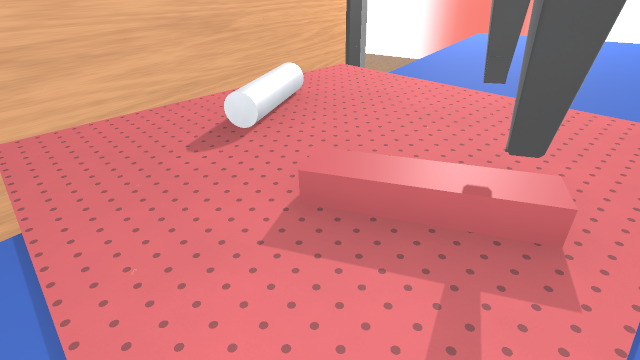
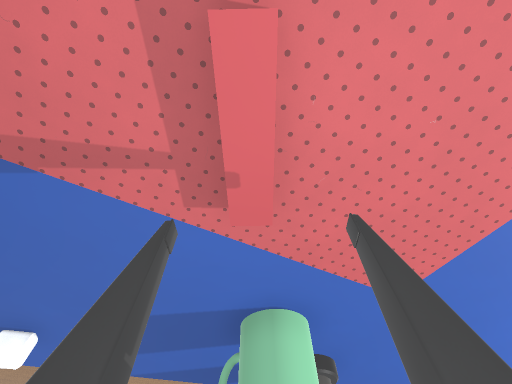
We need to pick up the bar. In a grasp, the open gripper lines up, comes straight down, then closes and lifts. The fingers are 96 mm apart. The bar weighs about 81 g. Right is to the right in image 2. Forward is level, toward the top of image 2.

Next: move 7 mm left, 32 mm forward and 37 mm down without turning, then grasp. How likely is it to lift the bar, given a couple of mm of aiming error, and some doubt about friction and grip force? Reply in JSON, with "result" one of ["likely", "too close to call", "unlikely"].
{"result": "too close to call"}

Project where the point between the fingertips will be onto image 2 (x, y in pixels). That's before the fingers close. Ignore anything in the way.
[248, 141]

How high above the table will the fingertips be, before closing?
19 mm

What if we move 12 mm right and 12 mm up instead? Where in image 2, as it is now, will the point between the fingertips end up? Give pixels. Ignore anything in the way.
[285, 239]

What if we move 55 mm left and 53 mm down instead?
[183, 174]

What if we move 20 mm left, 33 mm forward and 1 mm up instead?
[219, 173]

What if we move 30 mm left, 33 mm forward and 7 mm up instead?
[196, 181]
